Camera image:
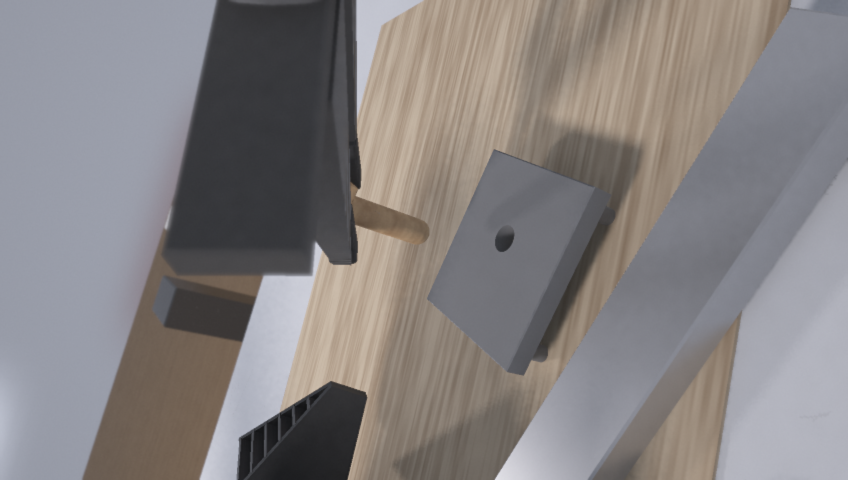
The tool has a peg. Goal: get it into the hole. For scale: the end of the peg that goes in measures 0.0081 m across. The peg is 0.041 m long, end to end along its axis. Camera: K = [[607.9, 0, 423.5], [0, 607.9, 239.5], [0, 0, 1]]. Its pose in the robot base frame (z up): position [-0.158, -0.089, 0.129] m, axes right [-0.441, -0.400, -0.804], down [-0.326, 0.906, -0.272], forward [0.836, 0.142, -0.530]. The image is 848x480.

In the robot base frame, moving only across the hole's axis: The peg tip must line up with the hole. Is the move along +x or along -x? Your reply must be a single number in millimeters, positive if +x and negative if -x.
-20.9
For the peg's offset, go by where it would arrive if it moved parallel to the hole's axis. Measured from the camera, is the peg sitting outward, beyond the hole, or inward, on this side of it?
Outward
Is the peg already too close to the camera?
No
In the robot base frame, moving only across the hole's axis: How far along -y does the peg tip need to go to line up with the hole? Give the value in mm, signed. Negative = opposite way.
9.9
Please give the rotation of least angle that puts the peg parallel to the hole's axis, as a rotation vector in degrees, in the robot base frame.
[0, 0, 0]
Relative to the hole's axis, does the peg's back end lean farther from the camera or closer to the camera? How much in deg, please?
0.0°
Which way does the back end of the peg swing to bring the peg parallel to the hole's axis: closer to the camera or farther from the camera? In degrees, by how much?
0.0°
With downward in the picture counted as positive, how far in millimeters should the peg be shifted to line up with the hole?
-7.0 mm
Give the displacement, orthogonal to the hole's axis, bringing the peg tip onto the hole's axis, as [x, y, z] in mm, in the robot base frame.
[-20.9, -9.9, 0.0]
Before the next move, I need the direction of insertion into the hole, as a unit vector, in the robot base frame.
[0.00, 0.00, -1.00]
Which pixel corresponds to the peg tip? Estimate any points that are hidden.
(427, 235)
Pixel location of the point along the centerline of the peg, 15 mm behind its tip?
(387, 221)
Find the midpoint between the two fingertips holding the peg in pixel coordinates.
(346, 215)
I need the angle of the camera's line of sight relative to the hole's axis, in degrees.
51.0
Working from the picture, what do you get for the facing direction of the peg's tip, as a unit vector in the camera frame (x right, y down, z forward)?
[0.80, 0.27, 0.53]
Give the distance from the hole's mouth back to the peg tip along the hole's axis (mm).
11.8
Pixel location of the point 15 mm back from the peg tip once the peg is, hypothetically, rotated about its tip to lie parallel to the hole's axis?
(387, 221)
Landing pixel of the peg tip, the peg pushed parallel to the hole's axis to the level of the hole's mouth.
(456, 245)
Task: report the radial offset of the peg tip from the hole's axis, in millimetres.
23.2
